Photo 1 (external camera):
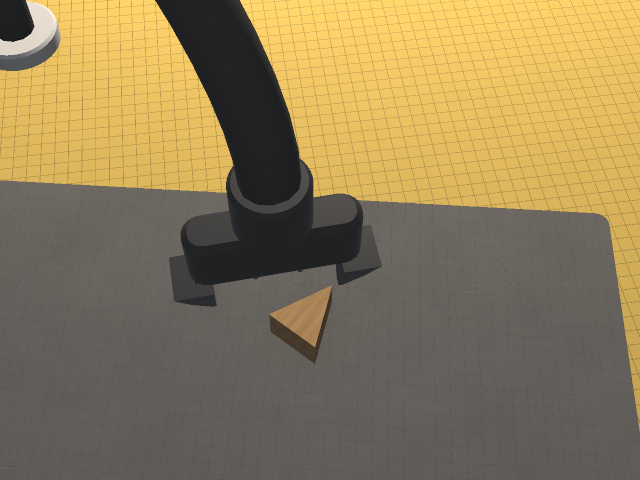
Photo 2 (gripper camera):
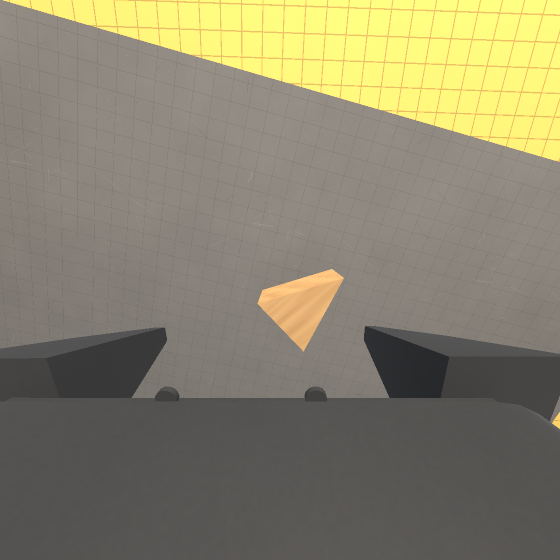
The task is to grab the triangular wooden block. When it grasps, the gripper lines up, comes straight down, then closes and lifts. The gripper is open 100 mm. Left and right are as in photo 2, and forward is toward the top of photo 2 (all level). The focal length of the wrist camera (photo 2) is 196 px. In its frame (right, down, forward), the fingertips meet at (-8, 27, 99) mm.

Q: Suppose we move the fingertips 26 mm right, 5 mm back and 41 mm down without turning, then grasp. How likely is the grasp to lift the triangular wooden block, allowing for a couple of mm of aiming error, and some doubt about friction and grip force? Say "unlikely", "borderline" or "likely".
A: borderline
